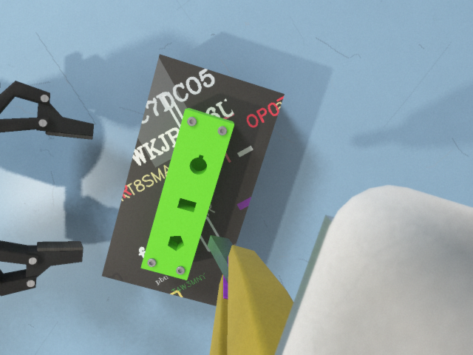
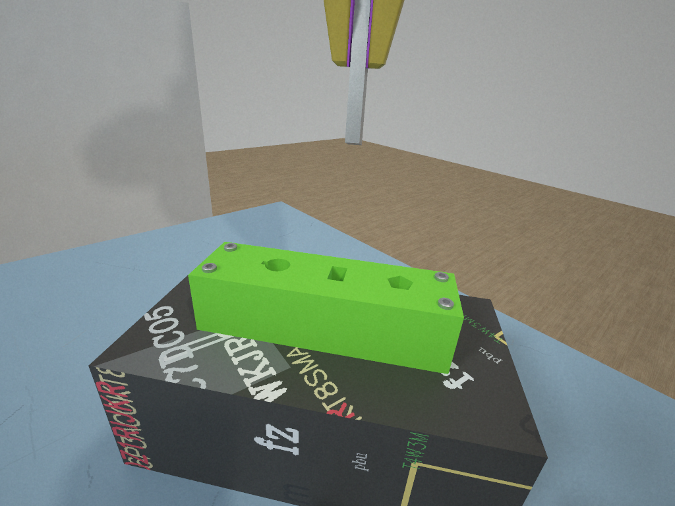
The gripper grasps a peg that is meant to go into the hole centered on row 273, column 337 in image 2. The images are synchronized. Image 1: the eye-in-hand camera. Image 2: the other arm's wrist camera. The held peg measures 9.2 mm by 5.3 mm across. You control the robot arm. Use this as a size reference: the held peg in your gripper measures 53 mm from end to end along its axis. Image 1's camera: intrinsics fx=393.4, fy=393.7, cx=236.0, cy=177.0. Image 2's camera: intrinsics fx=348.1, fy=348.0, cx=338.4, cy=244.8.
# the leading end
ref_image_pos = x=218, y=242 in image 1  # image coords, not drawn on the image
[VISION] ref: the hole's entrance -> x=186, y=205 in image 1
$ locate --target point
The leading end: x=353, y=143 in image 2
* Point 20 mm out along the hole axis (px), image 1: x=183, y=215
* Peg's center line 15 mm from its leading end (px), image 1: x=226, y=255
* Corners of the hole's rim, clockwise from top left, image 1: x=179, y=197, x=196, y=202, x=193, y=212, x=177, y=207
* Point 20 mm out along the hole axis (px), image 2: x=340, y=226
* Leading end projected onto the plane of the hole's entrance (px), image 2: x=345, y=250
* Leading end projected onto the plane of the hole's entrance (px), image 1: x=218, y=214
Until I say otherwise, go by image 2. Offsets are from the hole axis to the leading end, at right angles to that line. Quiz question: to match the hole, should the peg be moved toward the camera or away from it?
Toward it
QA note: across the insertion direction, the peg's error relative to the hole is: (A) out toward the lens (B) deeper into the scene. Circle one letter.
B
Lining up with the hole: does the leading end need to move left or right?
Left
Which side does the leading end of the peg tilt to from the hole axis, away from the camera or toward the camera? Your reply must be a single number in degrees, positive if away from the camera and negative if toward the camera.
-14
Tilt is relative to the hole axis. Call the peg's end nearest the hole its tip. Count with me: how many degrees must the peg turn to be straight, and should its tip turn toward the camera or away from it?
14 degrees, away from the camera.
